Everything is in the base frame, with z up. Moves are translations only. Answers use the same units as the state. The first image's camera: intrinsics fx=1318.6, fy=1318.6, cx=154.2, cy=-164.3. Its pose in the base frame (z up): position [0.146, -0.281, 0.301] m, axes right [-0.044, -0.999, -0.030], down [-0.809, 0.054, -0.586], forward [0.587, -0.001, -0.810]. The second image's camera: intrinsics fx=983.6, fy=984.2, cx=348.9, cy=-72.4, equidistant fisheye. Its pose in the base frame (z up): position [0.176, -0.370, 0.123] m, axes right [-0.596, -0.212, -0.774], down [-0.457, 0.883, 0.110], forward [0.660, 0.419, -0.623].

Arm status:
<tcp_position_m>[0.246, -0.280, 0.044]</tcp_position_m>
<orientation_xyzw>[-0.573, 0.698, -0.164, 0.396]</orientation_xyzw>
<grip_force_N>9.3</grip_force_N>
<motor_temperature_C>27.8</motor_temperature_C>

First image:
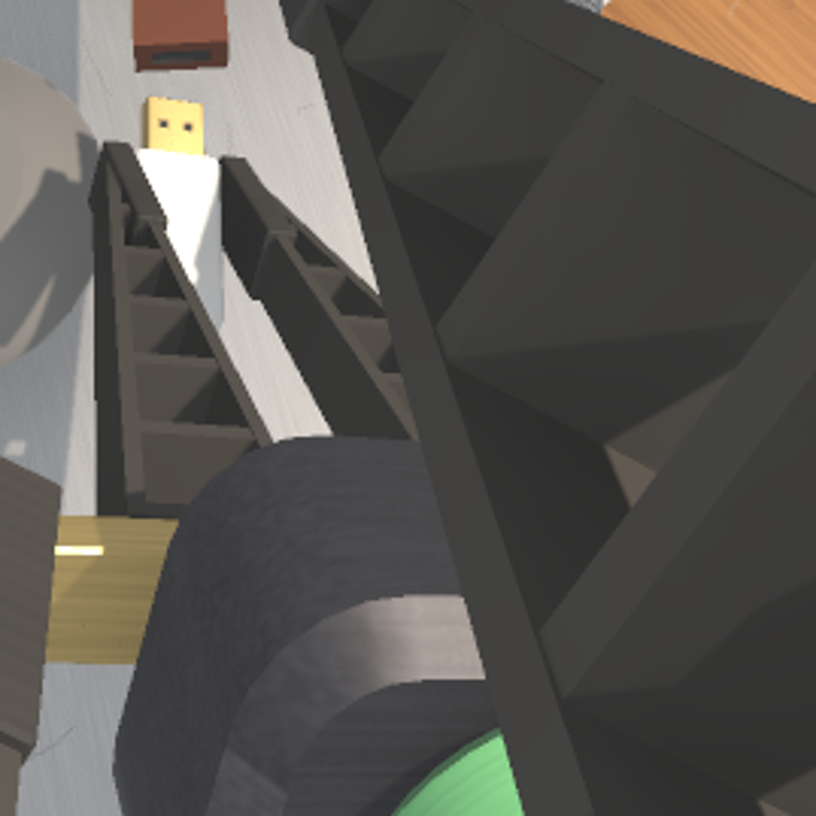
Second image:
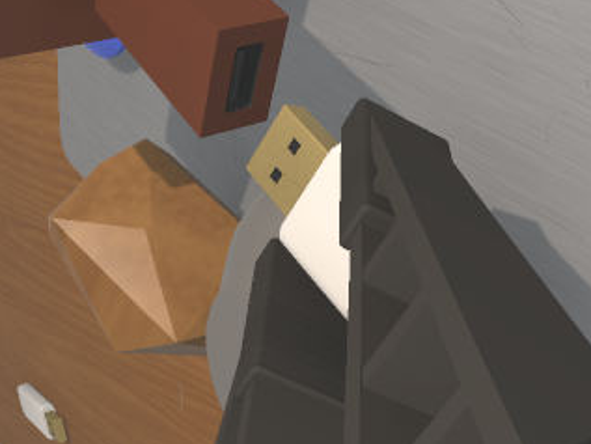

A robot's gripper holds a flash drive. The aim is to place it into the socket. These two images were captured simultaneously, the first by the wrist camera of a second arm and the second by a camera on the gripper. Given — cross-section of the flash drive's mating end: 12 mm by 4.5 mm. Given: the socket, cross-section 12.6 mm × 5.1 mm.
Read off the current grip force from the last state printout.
9.3 N
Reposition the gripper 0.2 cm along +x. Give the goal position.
[0.248, -0.280, 0.044]
